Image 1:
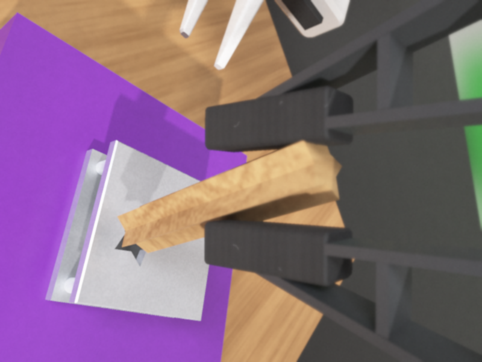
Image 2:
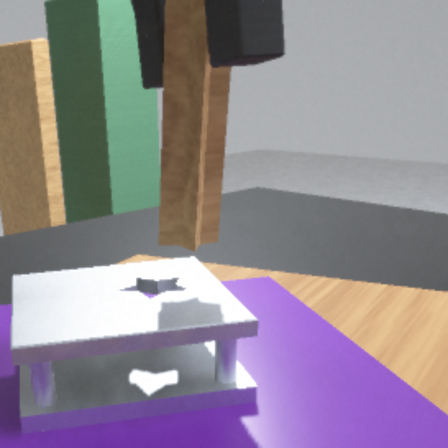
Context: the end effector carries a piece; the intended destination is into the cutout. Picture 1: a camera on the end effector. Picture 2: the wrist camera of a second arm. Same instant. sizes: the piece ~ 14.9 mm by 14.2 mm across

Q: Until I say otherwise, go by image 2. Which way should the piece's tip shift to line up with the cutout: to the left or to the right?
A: Left

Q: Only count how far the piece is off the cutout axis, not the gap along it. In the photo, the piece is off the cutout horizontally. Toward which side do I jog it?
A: The left side

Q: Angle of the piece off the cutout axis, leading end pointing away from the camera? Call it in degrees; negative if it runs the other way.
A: 7

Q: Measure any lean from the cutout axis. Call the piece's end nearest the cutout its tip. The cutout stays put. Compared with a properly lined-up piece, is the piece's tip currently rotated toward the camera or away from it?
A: The tip is rotated 7° away from the camera.

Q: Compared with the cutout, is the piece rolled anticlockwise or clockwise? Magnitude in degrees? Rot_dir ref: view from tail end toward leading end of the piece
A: 20° anticlockwise

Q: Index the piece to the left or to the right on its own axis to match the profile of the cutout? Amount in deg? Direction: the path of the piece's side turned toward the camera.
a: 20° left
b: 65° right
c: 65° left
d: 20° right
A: a

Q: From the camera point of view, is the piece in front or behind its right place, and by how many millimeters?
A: Behind, 2 mm

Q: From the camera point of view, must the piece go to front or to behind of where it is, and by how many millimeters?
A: To front, 2 mm

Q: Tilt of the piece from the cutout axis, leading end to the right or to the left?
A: Left

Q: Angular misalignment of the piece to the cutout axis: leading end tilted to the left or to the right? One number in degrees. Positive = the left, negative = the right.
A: 4
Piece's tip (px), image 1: (137, 229)
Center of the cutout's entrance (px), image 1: (138, 237)
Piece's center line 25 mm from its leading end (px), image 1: (191, 211)
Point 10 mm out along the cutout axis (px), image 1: (157, 236)
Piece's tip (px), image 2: (185, 240)
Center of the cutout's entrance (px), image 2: (155, 286)
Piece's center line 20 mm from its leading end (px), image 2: (190, 156)
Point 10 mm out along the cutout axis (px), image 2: (153, 246)
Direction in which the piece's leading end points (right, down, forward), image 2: [-0.01, 0.87, 0.49]
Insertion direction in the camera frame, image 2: [0.06, 0.92, 0.38]
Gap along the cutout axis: 11 mm
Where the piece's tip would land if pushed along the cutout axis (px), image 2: (187, 282)
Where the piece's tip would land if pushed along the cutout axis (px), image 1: (117, 232)
